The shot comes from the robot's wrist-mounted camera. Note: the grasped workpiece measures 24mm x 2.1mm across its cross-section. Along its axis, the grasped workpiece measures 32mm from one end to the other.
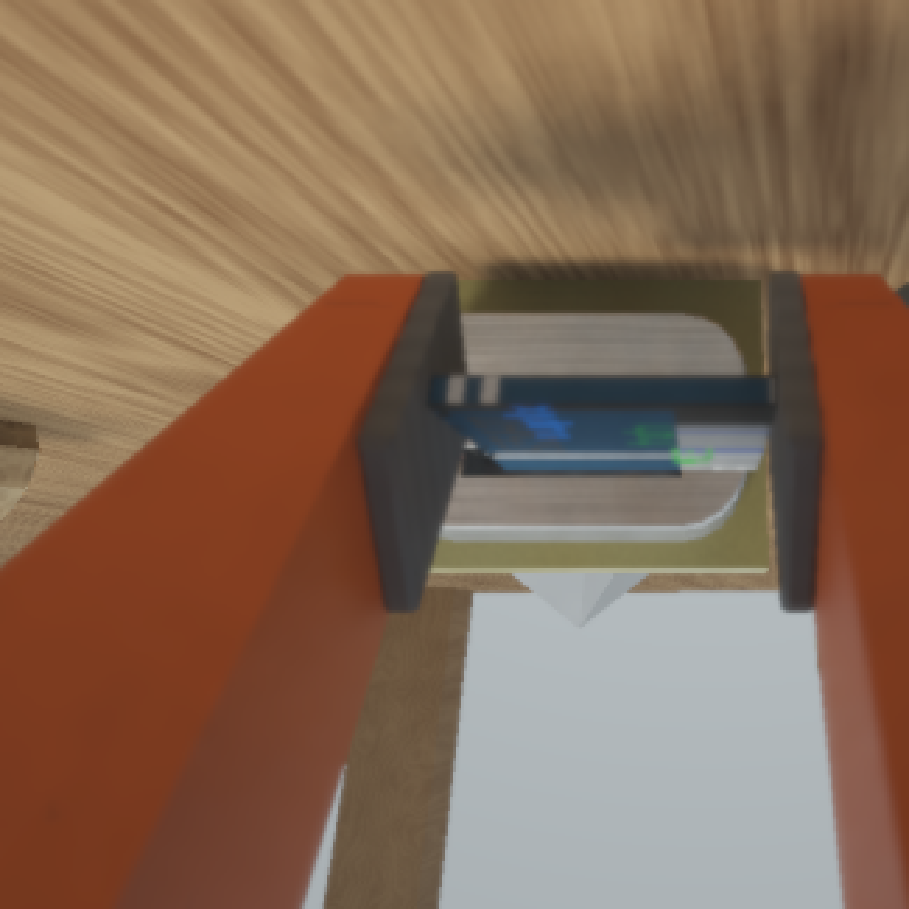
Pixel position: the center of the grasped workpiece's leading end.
(631, 457)

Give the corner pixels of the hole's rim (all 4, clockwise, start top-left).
(464, 447), (682, 447), (682, 477), (460, 477)

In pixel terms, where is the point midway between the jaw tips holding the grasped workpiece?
(617, 346)

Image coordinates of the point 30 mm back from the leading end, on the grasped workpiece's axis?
(605, 395)

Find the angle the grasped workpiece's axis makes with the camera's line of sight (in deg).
8°

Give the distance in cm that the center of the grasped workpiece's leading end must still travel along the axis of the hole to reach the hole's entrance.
Unclear from nearly end-on: about 1.4 to 2.7 cm. A look from the side would help.

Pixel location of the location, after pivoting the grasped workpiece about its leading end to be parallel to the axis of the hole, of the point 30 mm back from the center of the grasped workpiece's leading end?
(604, 394)

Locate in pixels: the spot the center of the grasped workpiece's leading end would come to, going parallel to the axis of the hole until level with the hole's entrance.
(642, 482)

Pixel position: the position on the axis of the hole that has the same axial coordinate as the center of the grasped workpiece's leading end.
(550, 433)

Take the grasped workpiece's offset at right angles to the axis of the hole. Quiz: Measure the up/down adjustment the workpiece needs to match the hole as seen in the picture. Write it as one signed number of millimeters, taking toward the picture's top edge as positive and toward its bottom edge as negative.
+2 mm

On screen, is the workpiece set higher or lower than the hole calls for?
lower
